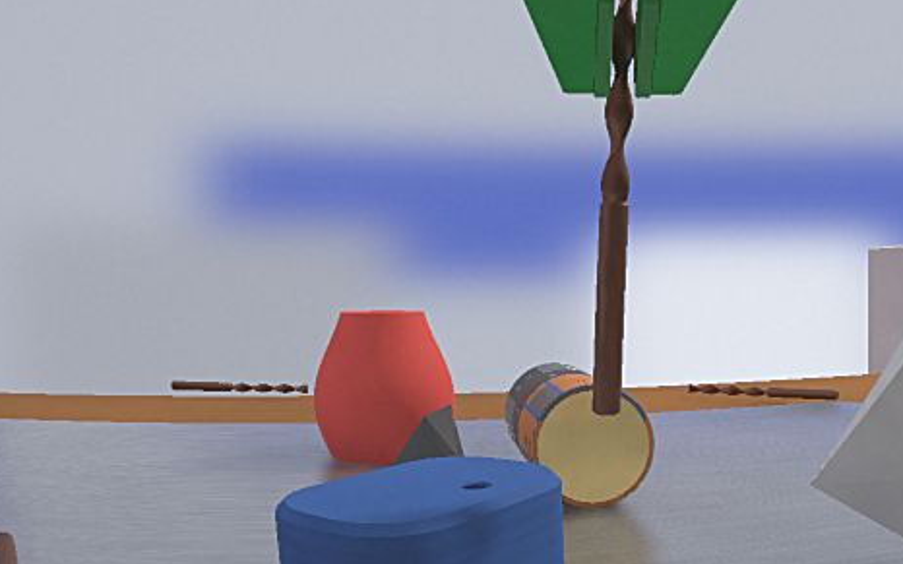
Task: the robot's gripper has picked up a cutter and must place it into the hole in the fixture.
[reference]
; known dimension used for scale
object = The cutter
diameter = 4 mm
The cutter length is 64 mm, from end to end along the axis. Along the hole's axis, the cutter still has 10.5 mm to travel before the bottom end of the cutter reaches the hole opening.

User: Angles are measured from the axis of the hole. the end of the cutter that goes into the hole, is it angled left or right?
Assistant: left

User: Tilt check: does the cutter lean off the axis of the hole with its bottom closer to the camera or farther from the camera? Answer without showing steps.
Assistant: farther

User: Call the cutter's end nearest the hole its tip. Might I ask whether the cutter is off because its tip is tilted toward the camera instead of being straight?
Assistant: No
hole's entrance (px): (474, 485)
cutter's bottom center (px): (606, 413)
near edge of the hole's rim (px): (473, 488)
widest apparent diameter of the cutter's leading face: 28 px
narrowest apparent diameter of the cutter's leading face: 7 px
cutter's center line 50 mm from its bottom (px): (622, 46)
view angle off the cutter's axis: 76°
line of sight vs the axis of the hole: 77°
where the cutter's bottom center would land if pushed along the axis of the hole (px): (607, 486)
